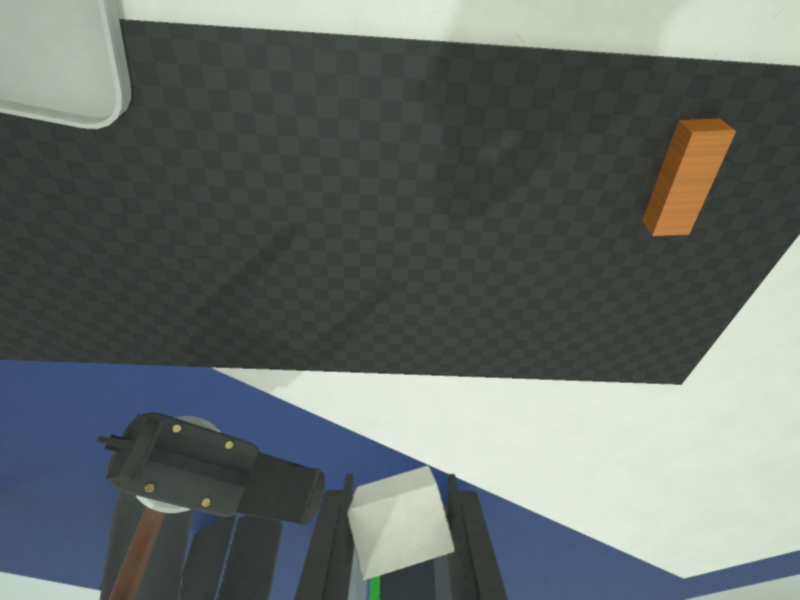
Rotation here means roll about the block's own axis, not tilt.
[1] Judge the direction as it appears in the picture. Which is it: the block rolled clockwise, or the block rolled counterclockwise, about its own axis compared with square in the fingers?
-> Counterclockwise

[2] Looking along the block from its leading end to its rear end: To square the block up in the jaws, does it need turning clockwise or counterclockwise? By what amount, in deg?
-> 16° counterclockwise
